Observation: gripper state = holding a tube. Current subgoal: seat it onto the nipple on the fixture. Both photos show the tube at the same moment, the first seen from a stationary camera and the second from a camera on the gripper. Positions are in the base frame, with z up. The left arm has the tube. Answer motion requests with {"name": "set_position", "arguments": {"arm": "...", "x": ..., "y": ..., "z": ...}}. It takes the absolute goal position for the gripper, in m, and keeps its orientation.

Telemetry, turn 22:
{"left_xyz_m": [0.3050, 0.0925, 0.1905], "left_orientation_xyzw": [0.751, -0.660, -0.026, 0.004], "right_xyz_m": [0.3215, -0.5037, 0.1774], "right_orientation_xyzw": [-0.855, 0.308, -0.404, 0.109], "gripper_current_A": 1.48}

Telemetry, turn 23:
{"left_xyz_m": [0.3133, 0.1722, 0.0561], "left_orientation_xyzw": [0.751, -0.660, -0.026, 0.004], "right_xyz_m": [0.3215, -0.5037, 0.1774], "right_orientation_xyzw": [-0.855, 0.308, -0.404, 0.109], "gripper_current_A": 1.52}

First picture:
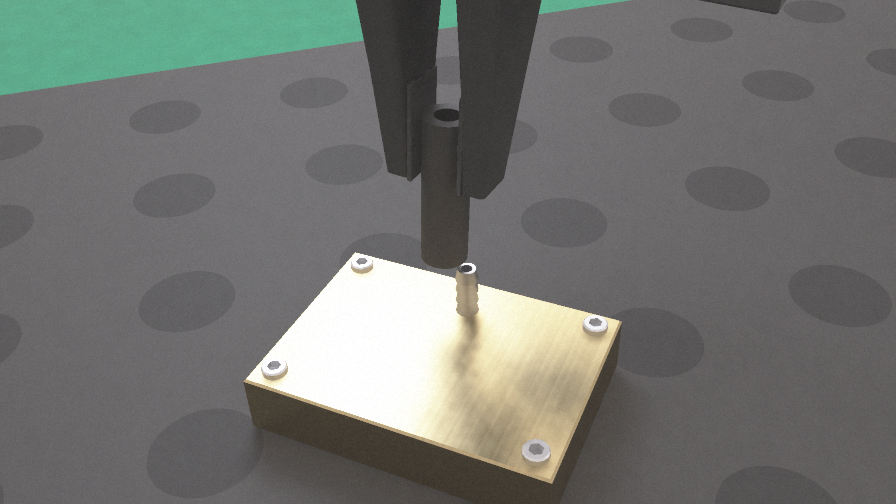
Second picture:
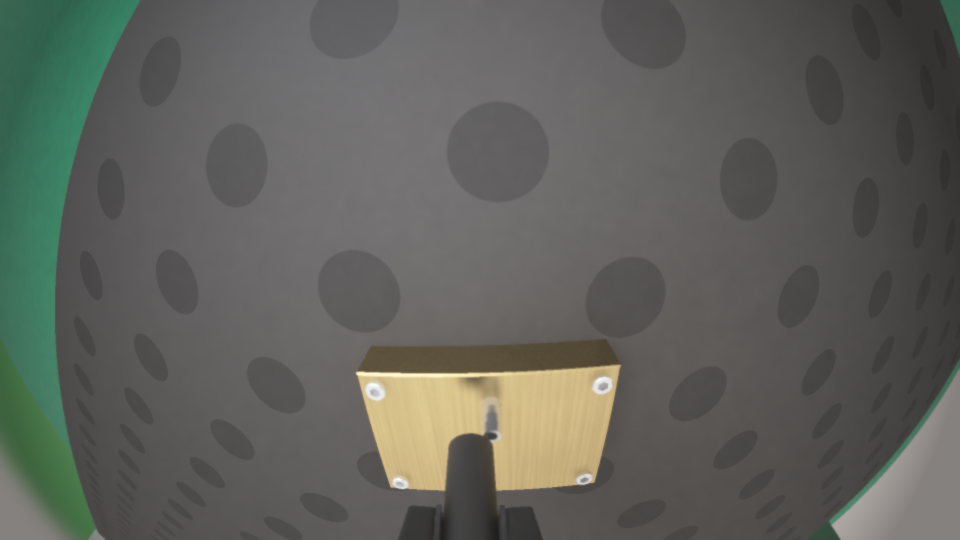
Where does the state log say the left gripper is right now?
[0.3133, 0.1722, 0.0561]
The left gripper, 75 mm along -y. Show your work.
Now at [0.3133, 0.1722, 0.0561]
Move by [0.0000, -0.0750, 0.0000]
x: 0.3133 + 0.0000 = 0.3133
y: 0.1722 - 0.0750 = 0.0972
z: 0.0561 + 0.0000 = 0.0561
So: {"name": "set_position", "arguments": {"arm": "left", "x": 0.3133, "y": 0.0972, "z": 0.0561}}
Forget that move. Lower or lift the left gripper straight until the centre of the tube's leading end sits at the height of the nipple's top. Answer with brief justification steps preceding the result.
Now at [0.3133, 0.1722, 0.0561]
Move by [0.0000, 0.0000, -0.0032]
x: 0.3133 + 0.0000 = 0.3133
y: 0.1722 + 0.0000 = 0.1722
z: 0.0561 - 0.0032 = 0.0529
So: {"name": "set_position", "arguments": {"arm": "left", "x": 0.3133, "y": 0.1722, "z": 0.0529}}
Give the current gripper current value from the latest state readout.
1.52 A
